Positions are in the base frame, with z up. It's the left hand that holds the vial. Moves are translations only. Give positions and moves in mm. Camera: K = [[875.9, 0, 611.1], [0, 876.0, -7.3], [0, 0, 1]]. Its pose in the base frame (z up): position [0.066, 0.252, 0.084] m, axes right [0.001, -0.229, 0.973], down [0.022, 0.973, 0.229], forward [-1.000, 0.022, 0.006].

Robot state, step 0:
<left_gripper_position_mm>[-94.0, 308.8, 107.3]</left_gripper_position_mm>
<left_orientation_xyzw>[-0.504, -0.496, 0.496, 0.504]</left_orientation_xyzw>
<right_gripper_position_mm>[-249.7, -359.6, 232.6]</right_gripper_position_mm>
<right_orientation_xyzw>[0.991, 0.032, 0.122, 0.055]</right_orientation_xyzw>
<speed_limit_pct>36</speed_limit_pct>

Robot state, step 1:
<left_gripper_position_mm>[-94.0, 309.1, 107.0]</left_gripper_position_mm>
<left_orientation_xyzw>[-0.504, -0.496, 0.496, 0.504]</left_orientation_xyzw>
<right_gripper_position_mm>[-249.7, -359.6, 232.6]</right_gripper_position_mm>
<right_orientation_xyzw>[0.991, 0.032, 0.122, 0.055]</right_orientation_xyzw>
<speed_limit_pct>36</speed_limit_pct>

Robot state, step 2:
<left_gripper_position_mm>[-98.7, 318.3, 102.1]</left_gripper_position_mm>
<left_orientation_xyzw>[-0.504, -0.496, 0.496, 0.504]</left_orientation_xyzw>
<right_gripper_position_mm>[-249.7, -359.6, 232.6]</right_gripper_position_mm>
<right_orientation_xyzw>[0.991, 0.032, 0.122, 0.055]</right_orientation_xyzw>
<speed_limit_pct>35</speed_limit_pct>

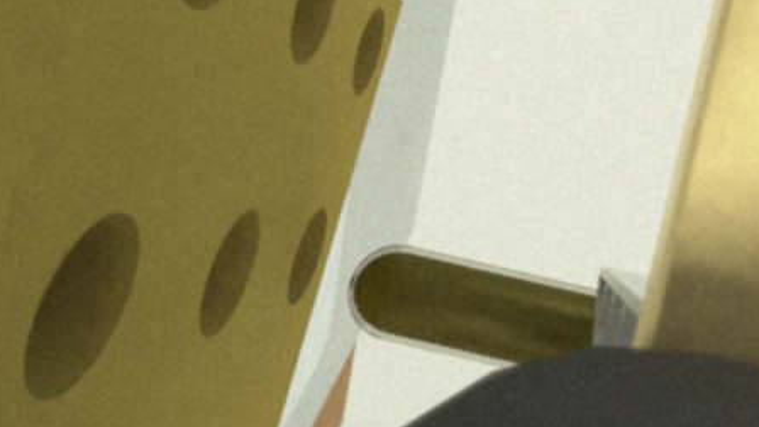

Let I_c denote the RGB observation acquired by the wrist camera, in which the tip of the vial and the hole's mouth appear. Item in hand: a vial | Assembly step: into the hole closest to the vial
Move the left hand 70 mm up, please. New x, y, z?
[-98.7, 318.3, 172.1]
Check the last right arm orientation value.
[0.991, 0.032, 0.122, 0.055]
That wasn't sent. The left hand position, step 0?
[-94.0, 308.8, 107.3]
